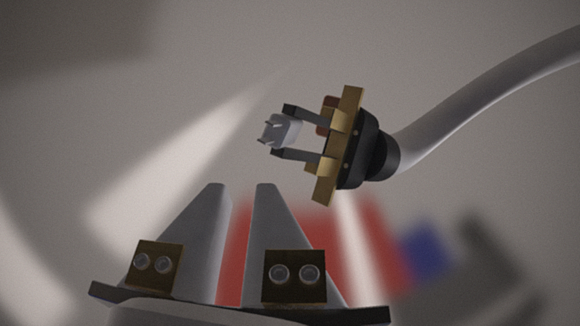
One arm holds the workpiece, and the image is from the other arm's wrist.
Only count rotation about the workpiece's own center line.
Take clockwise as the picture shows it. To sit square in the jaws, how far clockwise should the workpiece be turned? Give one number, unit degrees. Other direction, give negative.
-11
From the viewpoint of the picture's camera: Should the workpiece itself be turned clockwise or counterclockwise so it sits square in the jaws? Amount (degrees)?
counterclockwise, 11°
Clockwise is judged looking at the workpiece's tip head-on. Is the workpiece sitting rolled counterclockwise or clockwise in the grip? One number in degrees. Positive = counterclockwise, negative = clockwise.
-11
